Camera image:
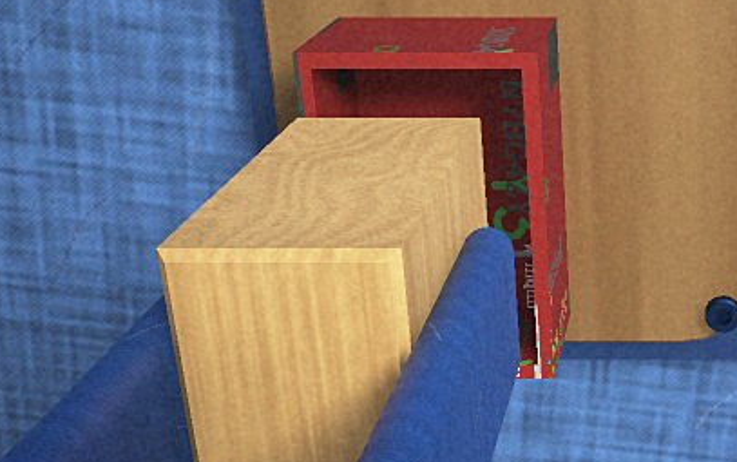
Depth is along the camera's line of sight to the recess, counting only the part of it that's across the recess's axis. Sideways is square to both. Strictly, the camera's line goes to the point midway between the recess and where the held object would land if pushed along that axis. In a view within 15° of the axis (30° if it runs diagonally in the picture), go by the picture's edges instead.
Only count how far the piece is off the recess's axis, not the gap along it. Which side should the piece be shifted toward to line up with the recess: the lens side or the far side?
the far side
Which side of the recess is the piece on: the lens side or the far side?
the lens side
